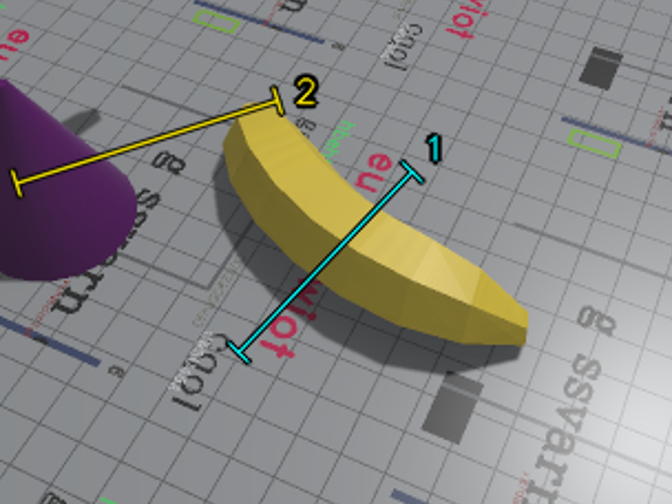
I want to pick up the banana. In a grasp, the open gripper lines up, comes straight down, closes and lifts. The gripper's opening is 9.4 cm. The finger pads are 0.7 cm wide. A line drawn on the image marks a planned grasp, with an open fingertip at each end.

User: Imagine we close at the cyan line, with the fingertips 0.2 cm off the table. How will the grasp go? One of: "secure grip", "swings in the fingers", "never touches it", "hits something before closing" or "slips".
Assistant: secure grip
